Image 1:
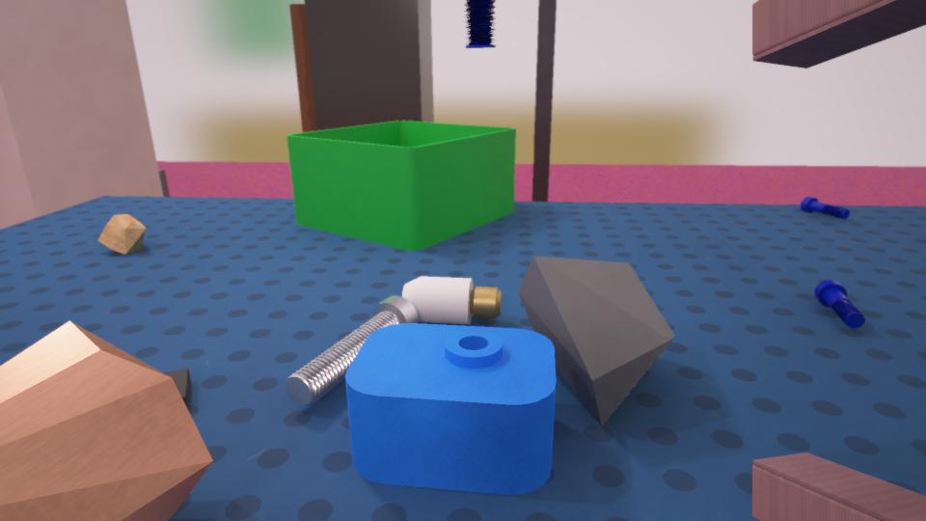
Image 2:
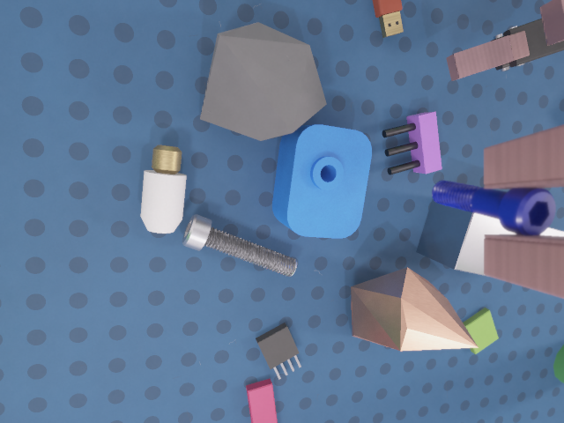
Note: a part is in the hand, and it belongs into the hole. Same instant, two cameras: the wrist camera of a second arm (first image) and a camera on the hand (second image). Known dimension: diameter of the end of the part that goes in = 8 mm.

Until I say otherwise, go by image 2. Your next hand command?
Move the part 2 mm toward the bottom of the picture and 2 mm to the near side. Then guide it straight in.
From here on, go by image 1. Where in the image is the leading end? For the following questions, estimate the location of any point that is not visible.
(480, 47)
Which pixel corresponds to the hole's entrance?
(473, 342)
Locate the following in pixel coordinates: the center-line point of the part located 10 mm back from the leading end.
(480, 4)
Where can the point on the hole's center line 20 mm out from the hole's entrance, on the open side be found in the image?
(473, 282)
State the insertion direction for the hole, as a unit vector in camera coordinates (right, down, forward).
[0.01, 0.94, 0.33]
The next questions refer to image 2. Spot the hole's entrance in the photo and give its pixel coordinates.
(328, 173)
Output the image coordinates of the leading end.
(441, 191)
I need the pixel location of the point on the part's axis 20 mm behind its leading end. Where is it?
(490, 202)
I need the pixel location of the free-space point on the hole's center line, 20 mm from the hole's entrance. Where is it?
(345, 177)
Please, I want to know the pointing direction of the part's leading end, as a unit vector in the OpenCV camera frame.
[-0.31, -0.20, 0.93]
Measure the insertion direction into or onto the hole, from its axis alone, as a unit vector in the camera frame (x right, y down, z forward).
[-0.30, -0.19, 0.94]
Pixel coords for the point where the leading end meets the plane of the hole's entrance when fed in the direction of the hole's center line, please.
(332, 169)
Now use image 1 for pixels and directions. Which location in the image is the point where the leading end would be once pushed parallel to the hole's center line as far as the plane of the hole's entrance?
(480, 346)
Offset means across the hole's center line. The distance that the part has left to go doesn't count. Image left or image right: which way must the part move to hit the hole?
Image left
